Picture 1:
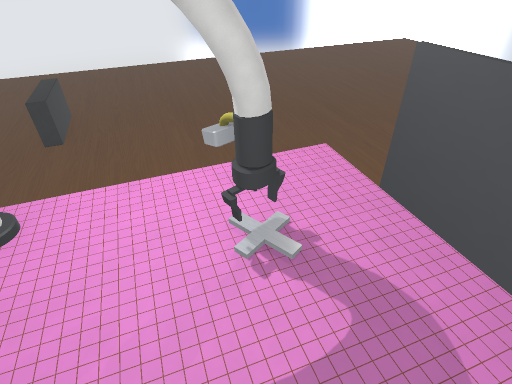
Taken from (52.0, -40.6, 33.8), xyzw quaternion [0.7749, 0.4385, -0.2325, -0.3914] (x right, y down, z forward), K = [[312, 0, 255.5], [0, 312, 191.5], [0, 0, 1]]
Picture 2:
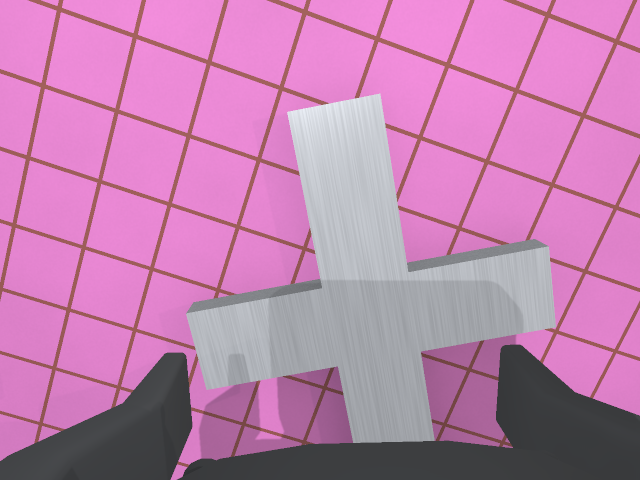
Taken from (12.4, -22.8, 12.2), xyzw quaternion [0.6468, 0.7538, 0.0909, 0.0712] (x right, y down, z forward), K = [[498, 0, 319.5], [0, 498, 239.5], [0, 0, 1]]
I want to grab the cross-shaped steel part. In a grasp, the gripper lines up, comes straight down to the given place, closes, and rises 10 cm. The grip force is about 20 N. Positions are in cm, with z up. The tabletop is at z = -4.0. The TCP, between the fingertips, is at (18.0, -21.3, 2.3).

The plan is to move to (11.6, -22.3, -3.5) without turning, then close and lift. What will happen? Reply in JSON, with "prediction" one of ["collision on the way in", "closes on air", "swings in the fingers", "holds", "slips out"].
{"prediction": "swings in the fingers"}

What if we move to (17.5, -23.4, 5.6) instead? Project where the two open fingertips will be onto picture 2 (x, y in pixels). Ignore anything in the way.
(2, 458) and (451, 448)

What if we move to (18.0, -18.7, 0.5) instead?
(306, 368) and (569, 361)

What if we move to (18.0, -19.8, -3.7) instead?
(278, 304) and (478, 299)
